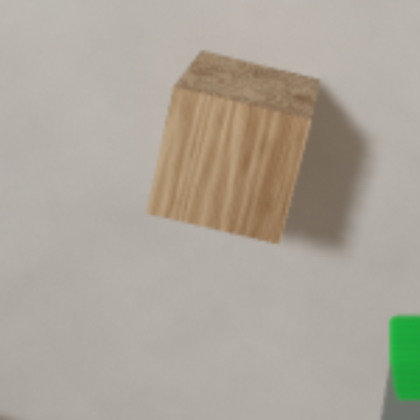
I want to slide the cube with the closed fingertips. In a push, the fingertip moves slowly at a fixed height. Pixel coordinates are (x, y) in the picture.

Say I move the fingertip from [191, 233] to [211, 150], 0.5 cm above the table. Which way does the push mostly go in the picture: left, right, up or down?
up

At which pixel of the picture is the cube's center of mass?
[238, 142]

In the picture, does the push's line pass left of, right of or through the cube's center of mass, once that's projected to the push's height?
Left of it

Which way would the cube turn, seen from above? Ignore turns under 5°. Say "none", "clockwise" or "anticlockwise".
clockwise
